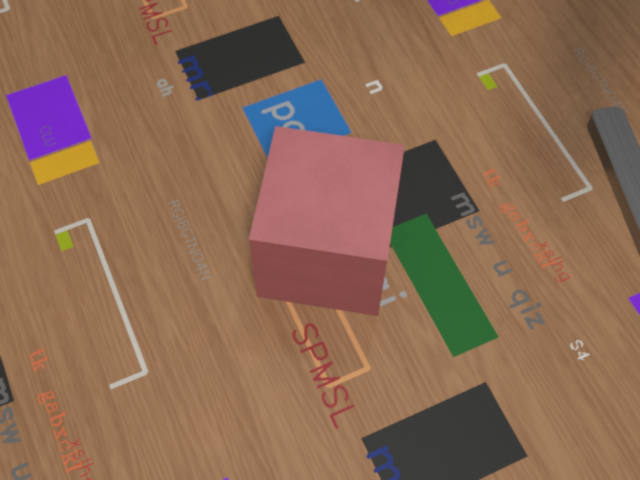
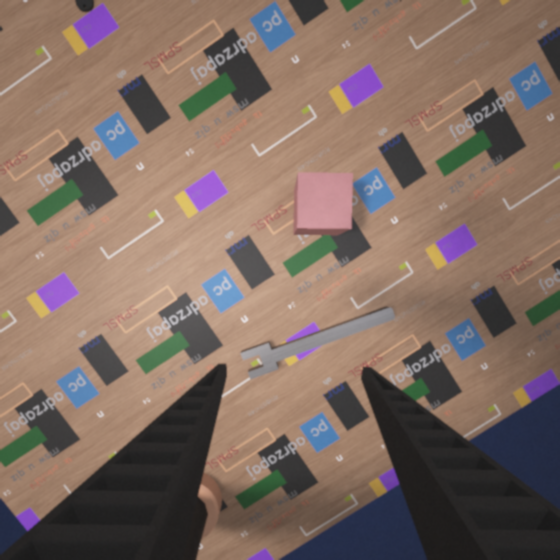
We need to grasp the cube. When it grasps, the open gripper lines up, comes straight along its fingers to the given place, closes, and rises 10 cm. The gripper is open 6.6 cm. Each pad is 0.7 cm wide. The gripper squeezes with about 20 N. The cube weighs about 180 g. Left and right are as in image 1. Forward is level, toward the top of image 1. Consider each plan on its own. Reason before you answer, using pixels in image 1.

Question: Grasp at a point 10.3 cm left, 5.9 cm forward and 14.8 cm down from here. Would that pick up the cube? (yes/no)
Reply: Open fingertips: (334, 265) and (360, 136)
Their height above the table: 5.4 cm
Way in: clear.
The fingers overlap it by 0.5 cm from their tips.
Width at the pads: 5.7 cm
Once gripped, the pads press on it head-on.
Weight: about 180 g
Center of mass: (328, 223)
The pads can hold that.
Answer: yes

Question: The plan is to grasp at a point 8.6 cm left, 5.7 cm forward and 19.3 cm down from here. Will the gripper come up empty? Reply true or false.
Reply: Open fingertips: (368, 314) and (390, 192)
Their height above the table: 0.9 cm
Way in: clear.
The fingers overlap it by 3.0 cm from their tips.
Width at the pads: 5.7 cm
Once gripped, the pads press on it head-on.
Weight: about 180 g
Center of mass: (328, 223)
The pads can hold that.
Answer: false

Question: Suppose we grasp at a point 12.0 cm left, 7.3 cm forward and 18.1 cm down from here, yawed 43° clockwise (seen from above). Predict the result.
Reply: Open fingertips: (250, 244) and (363, 173)
Their height above the table: 2.2 cm
Way in: a finger hits the cube at (391, 146).
Answer: A finger hits the cube on the way in.

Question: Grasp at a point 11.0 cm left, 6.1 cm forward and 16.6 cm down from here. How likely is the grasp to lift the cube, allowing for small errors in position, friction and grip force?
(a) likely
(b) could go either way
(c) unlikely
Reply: Open fingertips: (317, 280) and (343, 155)
Their height above the table: 3.6 cm
Way in: clear.
The fingers overlap it by 2.3 cm from their tips.
Width at the pads: 5.8 cm
Once gripped, the pads press on it head-on.
Weight: about 180 g
Center of mass: (328, 223)
The pads can hold that.
Answer: a

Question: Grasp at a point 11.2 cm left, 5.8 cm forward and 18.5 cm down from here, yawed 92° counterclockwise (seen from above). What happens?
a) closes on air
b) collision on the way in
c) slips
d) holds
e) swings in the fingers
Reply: Open fingertips: (256, 232) and (395, 250)
Their height above the table: 1.8 cm
Way in: clear.
The fingers overlap it by 4.3 cm from their tips.
Width at the pads: 5.8 cm
Once gripped, the pads press on it head-on.
Weight: about 180 g
Center of mass: (328, 223)
The pads can hold that.
Answer: d
